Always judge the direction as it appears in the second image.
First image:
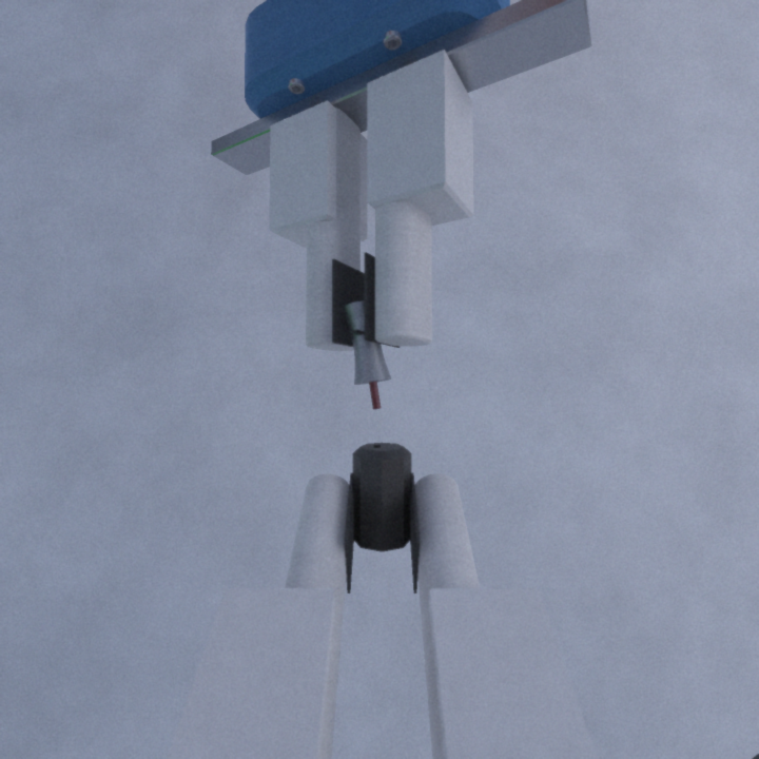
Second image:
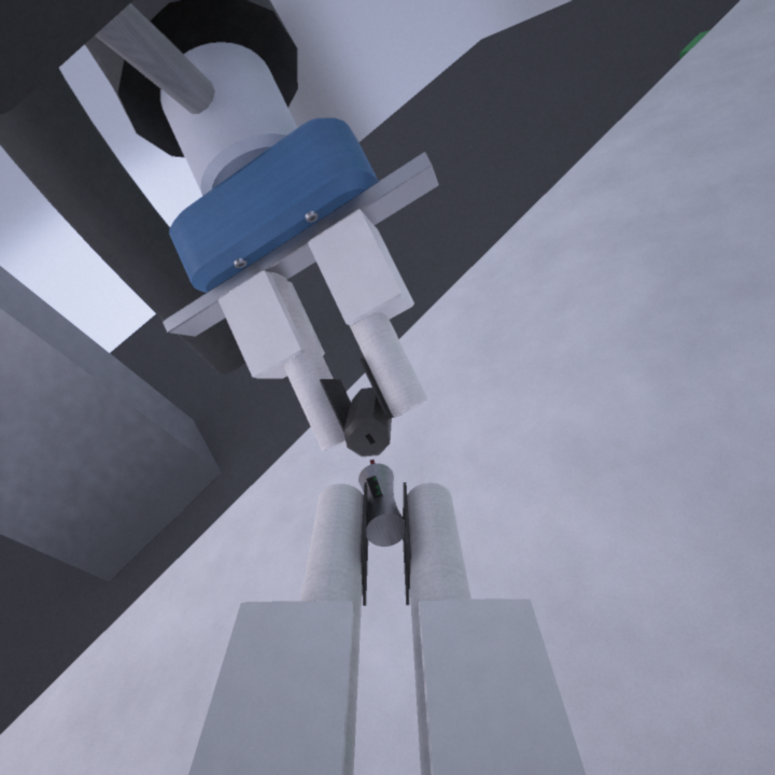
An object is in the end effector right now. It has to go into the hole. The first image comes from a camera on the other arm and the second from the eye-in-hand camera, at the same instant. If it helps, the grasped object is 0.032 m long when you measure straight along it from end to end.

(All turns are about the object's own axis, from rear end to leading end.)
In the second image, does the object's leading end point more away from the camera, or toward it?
Away
